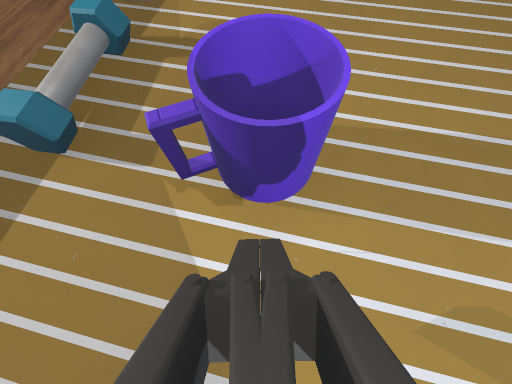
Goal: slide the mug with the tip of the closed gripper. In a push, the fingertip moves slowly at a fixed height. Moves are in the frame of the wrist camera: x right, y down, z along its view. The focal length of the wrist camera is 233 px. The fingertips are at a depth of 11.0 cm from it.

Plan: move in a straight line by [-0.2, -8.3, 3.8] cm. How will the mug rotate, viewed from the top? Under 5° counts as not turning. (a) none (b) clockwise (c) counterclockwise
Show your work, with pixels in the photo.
The push goes from [259, 262] to [256, 112].
In the photo, it goes mostly up.
The center of mass is at [258, 131]. Projected to the push's height, it's at [258, 112].
The push's line passes through the center of mass.
Pushing up, through the center of mass, slides it with almost no turn.
Answer: a

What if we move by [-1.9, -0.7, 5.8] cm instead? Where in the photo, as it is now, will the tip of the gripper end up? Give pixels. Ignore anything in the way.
[231, 227]

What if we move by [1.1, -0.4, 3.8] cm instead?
[275, 238]

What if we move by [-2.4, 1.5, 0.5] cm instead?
[211, 288]

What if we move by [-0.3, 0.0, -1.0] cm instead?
[253, 269]
